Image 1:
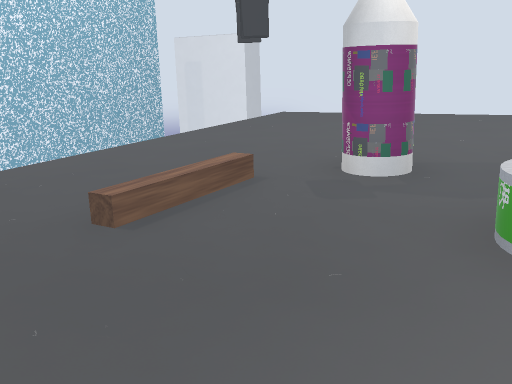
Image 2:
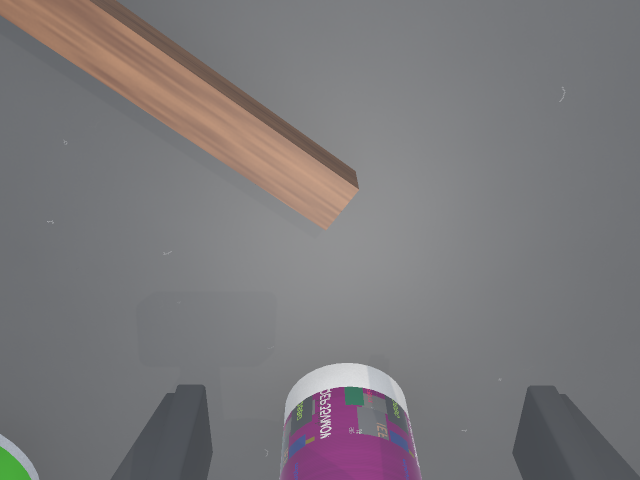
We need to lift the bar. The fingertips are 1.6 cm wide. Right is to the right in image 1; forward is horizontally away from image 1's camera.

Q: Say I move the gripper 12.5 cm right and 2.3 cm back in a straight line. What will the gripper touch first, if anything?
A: The bottle
